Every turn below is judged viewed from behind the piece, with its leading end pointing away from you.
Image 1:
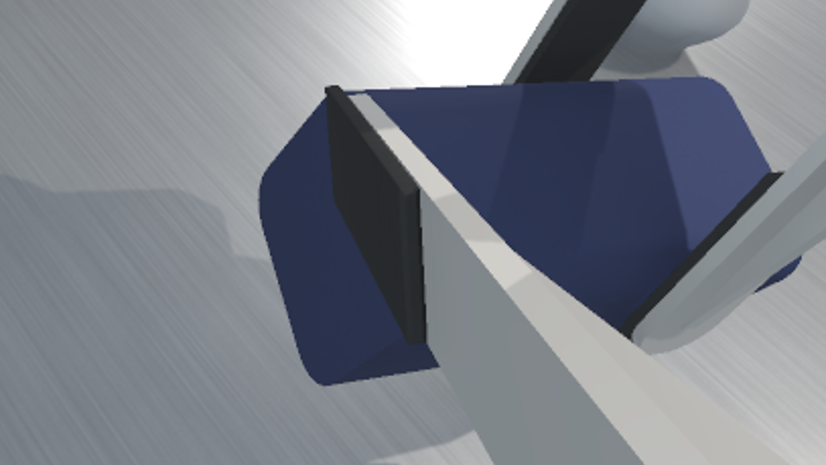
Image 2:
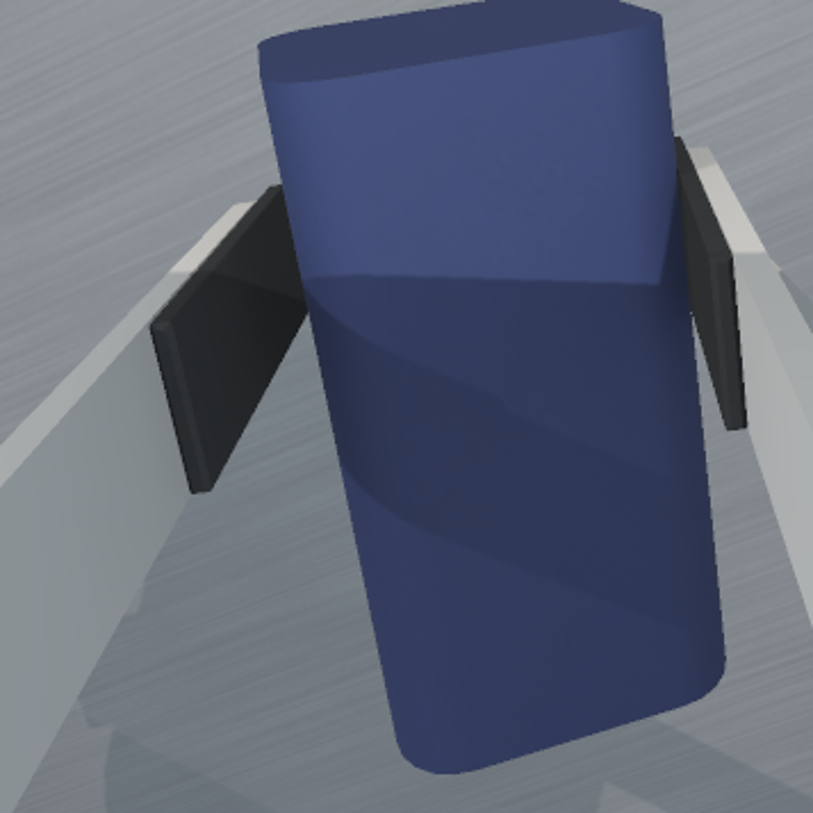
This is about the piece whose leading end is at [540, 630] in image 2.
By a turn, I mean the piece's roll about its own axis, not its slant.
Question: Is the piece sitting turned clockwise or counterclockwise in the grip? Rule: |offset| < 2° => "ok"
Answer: counterclockwise

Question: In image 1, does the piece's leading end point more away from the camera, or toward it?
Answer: toward

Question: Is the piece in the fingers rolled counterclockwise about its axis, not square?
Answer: yes
